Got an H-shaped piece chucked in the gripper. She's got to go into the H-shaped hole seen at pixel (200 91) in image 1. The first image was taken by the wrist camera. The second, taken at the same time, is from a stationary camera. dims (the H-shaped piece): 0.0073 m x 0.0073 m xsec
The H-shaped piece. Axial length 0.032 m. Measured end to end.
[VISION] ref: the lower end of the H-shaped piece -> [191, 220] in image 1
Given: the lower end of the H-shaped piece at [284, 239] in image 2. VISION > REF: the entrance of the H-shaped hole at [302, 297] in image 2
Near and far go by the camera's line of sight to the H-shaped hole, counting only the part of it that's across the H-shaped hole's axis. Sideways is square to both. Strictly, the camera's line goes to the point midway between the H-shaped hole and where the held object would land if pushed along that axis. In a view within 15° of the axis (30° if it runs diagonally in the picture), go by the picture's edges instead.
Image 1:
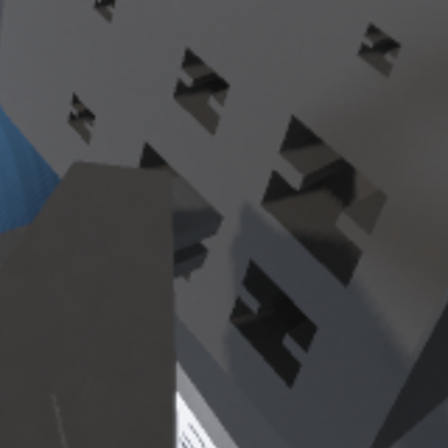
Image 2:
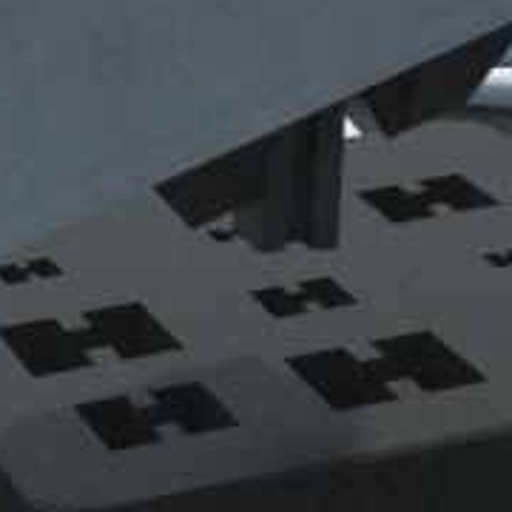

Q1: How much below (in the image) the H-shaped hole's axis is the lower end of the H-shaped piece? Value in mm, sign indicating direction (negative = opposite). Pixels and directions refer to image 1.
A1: +13.5
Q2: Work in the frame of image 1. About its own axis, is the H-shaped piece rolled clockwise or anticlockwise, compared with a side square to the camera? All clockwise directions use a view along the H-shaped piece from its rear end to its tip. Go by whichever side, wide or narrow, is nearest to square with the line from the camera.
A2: Anticlockwise
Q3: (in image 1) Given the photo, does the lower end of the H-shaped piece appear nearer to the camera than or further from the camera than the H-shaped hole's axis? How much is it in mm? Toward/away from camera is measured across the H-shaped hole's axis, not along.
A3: Nearer, 3.1 mm
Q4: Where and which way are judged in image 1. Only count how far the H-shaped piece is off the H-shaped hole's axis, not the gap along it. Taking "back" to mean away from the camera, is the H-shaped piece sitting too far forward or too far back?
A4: too far forward
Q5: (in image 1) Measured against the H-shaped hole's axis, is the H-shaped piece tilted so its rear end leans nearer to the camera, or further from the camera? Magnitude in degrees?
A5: Nearer, 6.4°
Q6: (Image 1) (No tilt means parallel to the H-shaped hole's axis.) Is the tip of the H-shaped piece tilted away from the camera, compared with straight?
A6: Yes
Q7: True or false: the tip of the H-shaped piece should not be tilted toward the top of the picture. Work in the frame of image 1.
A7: False
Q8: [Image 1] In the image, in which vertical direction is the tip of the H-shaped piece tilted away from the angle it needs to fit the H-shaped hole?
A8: Down
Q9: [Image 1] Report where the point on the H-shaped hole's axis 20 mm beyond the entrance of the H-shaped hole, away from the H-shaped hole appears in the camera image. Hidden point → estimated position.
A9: [66, 139]
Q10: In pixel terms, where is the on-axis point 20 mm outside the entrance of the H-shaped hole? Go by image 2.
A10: [287, 92]
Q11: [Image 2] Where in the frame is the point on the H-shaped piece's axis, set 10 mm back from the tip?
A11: [291, 129]
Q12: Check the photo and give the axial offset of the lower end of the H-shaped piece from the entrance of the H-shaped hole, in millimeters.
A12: 10.6 mm
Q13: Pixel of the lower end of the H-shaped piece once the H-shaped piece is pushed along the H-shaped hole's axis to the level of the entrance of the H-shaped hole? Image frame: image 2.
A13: [293, 351]
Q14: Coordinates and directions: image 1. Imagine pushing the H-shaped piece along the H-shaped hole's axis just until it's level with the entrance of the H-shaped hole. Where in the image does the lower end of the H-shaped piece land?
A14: [257, 189]
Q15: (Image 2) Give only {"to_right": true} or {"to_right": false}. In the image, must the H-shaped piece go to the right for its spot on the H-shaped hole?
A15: {"to_right": true}
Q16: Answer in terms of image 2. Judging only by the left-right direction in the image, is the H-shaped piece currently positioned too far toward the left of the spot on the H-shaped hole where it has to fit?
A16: Yes
